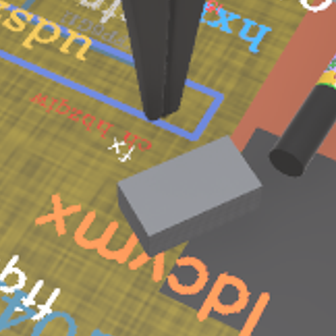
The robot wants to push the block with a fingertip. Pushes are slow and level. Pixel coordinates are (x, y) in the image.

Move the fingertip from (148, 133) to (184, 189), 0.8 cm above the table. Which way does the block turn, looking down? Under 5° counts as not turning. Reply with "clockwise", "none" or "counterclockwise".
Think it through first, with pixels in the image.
In the image, it goes mostly down.
The center of mass is at (189, 195).
The push's line passes through the center of mass.
Pushing down, through the center of mass, slides it with almost no turn.
Answer: none
